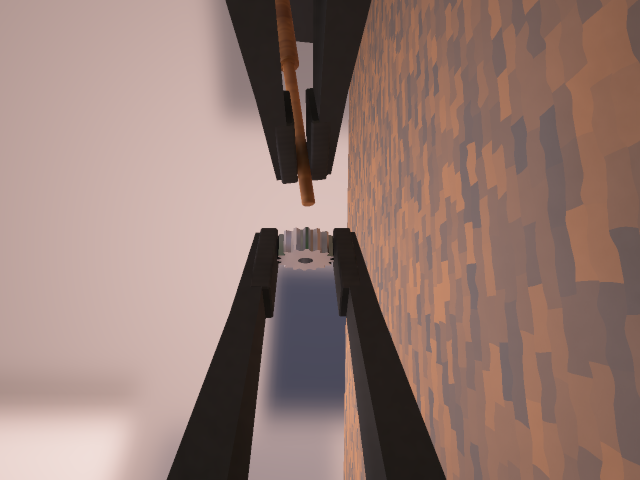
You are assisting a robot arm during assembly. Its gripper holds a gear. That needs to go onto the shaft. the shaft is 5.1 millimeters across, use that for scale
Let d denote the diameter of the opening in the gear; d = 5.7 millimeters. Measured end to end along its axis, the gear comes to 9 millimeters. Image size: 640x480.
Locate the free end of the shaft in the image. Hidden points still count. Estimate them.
[308, 204]
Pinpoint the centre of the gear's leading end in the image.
[305, 240]
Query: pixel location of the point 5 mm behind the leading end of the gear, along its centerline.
[305, 251]
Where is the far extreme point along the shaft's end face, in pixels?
[308, 206]
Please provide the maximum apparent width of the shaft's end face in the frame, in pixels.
11 px
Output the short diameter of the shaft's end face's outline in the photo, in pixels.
4 px
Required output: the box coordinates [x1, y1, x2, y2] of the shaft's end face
[303, 202, 314, 206]
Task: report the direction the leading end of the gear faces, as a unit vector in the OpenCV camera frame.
[-0.02, -0.91, 0.40]
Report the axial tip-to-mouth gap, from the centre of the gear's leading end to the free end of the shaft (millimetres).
12 mm
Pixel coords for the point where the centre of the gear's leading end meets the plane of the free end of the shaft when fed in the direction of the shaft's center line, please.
[301, 210]
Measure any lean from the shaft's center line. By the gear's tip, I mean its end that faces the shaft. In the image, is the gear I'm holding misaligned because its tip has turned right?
Yes
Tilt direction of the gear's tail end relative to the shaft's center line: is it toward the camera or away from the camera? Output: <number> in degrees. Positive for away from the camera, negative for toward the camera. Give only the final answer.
-12
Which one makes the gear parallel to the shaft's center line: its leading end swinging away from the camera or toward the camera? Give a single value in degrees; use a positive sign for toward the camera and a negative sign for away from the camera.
+12
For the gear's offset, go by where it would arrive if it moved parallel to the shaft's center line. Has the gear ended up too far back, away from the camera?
Yes
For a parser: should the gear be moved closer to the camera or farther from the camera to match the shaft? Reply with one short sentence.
It should be moved closer to the camera.
